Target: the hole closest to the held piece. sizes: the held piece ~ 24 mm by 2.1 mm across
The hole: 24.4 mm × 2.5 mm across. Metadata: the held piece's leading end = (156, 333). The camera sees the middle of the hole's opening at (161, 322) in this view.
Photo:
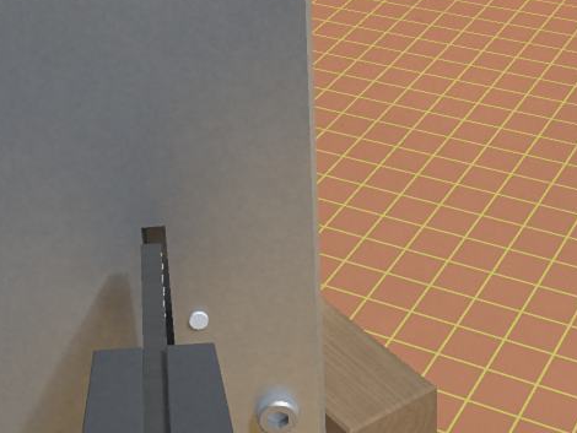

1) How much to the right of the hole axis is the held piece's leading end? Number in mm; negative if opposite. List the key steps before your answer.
Leading end at (156, 333), hole at (161, 322)
Gap along the axis ≈ 3.3 mm
Pushed straight in, it lands at (156, 314)
Its miss has a component of 5.1 px left
Scale that way ≈ 9.21 px/mm
Offset = 5.1 / 9.21 = 0.6 mm
Answer: -0.6
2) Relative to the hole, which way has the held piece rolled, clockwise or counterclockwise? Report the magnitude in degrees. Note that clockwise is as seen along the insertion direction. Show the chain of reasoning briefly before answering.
Across its leading end, its midline runs from (146, 334) to (166, 333)
Matched to the hole, that would run from (146, 334) to (166, 332)
So it's rolled about 1° clockwise
Answer: 1 deg clockwise
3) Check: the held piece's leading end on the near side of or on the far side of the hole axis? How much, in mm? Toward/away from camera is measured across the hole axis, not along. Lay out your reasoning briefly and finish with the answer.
Leading end at (156, 333), hole at (161, 322)
Gap along the axis ≈ 3.3 mm
Pushed straight in, it lands at (156, 314)
Its miss has a component of 7.9 px to the near side
Scale that way ≈ 7.62 px/mm
Offset = 7.9 / 7.62 = 1.0 mm
Answer: 1.0 mm to the near side
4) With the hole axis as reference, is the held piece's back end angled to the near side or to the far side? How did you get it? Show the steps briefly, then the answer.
Leading end at (156, 333)
10 mm back along its center line: (159, 402)
If it were straight, that would be at (157, 396)
The difference has a component of 5.4 px to the far side
At about 8.09 px/mm, that's 5.4 / 8.09 = 0.7 mm
Its back end leans asin(0.7 / 10) = 4° that way, so its leading end points to the near side
Answer: far side
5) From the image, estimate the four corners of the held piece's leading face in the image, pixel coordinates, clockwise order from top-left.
(140, 243), (161, 241), (171, 417), (152, 419)
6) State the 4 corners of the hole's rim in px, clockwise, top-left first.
(141, 227), (165, 225), (180, 410), (157, 412)
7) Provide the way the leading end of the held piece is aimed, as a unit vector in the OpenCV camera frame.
[-0.06, -0.44, 0.90]
